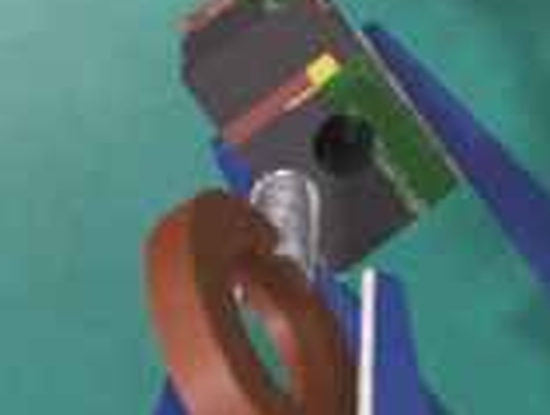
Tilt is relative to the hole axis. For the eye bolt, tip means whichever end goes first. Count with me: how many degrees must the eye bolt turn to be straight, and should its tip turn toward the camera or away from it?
7 degrees, away from the camera.

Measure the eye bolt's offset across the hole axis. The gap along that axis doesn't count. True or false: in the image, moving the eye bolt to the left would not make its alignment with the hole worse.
False

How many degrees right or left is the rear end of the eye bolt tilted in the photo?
11° left.

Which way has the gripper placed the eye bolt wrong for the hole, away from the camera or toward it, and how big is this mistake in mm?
Toward the camera, 4 mm.
